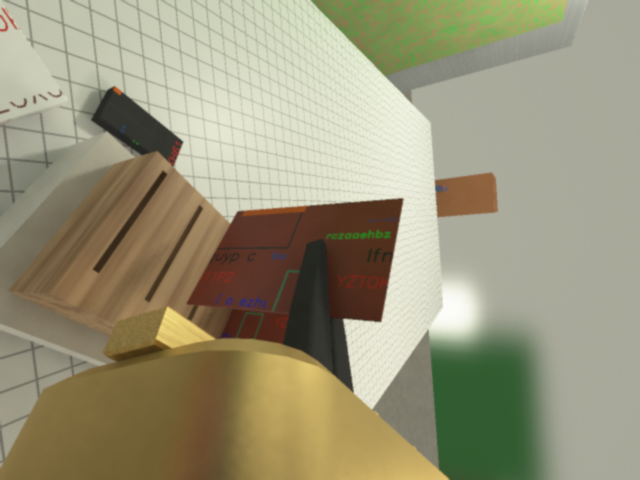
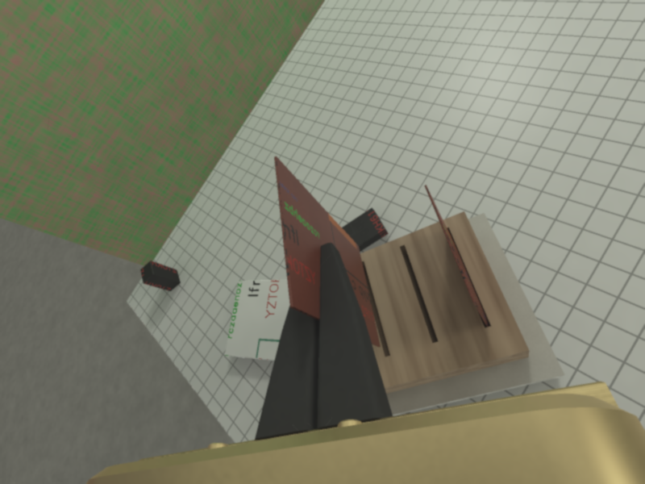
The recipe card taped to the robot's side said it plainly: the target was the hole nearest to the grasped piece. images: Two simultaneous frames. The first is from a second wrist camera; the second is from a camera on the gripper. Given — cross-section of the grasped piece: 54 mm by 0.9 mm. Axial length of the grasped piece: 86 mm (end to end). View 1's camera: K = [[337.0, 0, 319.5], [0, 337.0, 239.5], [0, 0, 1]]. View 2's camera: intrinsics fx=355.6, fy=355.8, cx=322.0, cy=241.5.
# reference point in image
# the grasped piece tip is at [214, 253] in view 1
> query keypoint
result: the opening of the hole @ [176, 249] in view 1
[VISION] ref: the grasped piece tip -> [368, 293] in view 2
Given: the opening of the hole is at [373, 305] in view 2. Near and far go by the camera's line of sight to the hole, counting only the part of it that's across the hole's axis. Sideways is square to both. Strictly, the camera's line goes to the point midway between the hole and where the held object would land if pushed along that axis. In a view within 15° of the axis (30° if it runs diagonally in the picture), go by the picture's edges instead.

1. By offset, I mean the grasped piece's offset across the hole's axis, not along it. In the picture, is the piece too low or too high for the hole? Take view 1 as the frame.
It's too low in the picture.
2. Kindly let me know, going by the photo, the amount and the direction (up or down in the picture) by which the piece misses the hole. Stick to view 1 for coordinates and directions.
Down, 2.8 mm
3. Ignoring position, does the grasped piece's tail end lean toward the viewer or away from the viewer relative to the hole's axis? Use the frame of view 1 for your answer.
away
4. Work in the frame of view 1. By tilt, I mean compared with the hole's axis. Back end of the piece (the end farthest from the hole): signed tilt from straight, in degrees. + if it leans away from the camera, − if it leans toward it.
3°
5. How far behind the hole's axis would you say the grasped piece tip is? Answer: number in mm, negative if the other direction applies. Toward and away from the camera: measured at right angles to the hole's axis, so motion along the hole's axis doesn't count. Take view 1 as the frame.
4.4
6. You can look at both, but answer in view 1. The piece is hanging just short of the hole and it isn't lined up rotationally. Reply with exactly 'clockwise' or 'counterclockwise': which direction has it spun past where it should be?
clockwise
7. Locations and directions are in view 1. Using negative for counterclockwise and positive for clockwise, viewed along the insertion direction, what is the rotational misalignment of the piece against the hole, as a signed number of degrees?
+3°
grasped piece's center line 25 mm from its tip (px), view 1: [256, 253]
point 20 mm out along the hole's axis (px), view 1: [204, 248]
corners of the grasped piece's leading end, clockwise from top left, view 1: [236, 213], [237, 214], [188, 301], [187, 300]
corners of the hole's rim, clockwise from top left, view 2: [359, 262], [363, 260], [390, 355], [385, 357]
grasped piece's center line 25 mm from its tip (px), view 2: [351, 279]
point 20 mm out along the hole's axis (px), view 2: [360, 298]
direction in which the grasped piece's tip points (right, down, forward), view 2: [0.41, 0.37, 0.83]
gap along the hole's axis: 21.6 mm
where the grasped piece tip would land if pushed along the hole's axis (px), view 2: [382, 302]
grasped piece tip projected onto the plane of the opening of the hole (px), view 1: [184, 254]
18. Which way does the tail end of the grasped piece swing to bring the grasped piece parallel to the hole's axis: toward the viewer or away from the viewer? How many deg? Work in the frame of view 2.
2° away
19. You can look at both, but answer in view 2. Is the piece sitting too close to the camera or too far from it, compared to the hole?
Too close
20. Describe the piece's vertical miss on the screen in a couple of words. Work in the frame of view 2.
Too far up
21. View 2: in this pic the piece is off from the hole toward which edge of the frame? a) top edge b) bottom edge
a
